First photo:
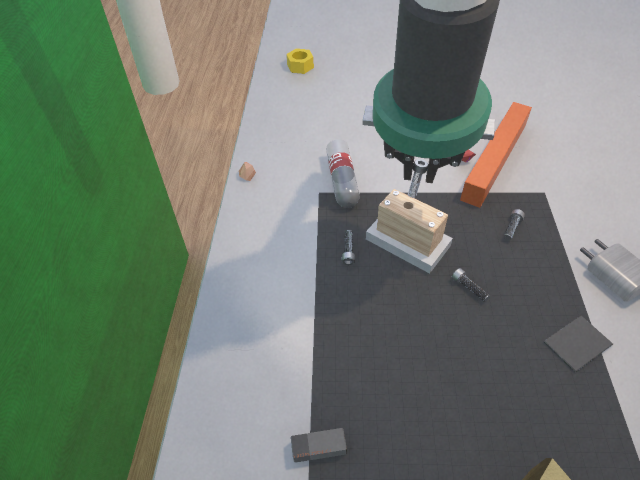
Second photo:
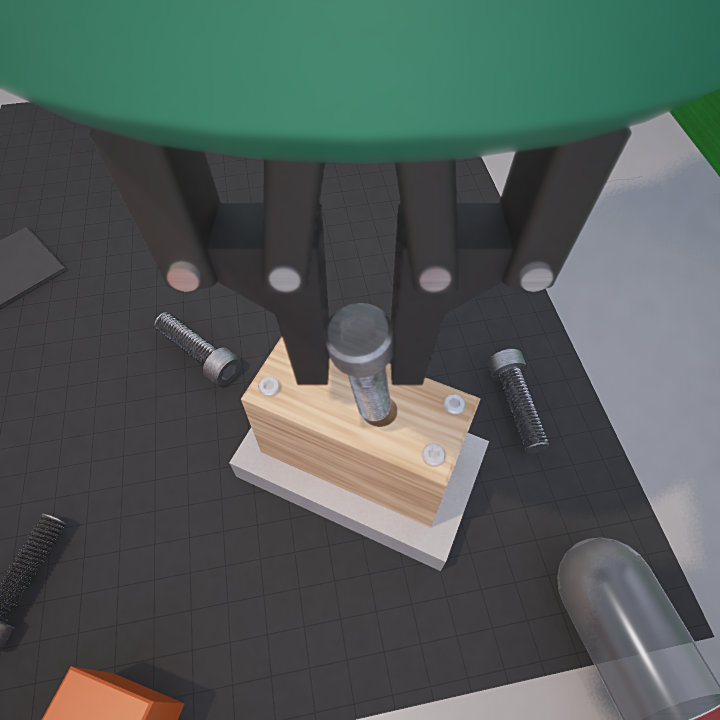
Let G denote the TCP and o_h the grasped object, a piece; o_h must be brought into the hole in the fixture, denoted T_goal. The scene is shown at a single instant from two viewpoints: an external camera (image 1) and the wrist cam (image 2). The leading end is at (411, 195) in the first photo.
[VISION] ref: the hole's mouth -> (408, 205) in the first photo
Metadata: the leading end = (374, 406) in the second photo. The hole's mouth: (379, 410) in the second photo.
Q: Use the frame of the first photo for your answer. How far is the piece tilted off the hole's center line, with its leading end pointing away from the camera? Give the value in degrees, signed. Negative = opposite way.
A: -6
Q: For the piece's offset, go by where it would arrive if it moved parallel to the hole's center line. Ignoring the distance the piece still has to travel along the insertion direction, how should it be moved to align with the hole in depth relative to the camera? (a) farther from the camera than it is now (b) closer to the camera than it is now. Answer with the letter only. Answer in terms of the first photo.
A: b
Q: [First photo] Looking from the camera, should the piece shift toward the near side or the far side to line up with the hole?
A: Near side
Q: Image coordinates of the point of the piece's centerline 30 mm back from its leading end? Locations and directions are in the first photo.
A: (419, 168)
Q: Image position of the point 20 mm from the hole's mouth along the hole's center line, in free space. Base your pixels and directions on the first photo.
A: (410, 189)
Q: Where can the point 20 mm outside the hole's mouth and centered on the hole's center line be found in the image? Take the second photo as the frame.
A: (382, 368)
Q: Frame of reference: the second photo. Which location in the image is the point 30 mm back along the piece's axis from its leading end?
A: (361, 345)
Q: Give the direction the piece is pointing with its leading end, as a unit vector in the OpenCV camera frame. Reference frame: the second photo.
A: [0.10, 0.45, 0.89]
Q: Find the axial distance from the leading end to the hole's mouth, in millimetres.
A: 9.7 mm
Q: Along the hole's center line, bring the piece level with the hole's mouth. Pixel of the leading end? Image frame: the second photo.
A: (373, 424)
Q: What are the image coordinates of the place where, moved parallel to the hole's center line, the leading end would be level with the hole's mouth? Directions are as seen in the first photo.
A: (410, 202)
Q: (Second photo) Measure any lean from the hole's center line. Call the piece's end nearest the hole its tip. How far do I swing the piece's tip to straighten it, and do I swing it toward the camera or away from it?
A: 6°, toward the camera
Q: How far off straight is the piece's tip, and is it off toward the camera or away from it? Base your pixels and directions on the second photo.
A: 6°, away from the camera
